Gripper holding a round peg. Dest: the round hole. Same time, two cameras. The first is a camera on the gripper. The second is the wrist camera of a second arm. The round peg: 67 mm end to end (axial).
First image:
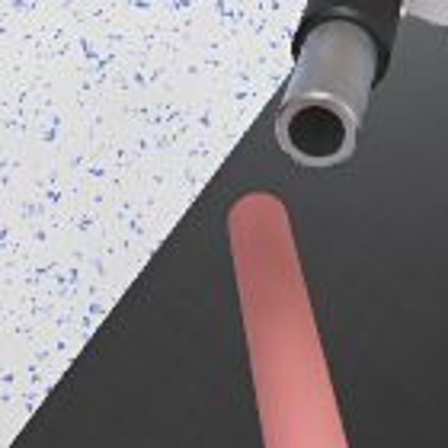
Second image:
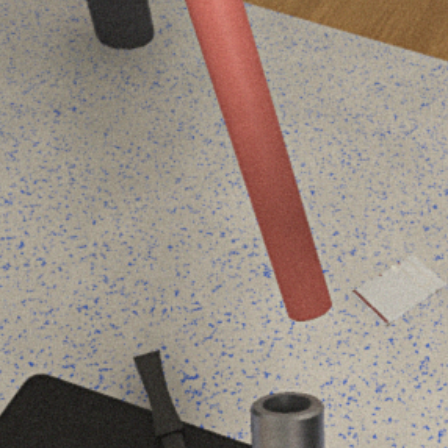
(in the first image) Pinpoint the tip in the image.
[257, 218]

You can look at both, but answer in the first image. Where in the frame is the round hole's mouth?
[316, 131]

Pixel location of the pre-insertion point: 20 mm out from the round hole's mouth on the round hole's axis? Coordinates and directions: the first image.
[283, 241]

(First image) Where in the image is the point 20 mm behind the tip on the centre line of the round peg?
[281, 332]

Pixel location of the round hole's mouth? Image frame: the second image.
[287, 403]

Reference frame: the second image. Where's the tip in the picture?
[311, 312]

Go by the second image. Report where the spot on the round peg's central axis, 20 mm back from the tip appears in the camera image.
[263, 159]

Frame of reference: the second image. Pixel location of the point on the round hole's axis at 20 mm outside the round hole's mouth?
[283, 241]

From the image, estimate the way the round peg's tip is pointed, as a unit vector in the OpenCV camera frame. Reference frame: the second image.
[0.27, 0.89, 0.36]

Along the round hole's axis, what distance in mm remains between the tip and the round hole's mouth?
10.3 mm

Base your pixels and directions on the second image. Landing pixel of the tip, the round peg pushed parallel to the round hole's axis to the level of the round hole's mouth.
[312, 388]

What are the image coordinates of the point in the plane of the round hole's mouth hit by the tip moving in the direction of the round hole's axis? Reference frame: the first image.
[275, 164]

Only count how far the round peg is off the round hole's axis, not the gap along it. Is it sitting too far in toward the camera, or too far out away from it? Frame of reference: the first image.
Too far out away from it

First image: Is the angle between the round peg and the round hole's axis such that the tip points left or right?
left

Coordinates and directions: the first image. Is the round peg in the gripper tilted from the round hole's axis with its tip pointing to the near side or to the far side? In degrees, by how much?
10° to the far side

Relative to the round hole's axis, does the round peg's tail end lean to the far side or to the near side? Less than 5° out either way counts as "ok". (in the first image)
near side

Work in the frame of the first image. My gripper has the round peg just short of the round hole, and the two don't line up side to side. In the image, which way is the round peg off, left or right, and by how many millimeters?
Left, 3.1 mm

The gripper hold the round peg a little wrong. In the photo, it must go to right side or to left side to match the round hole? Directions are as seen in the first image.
Right side
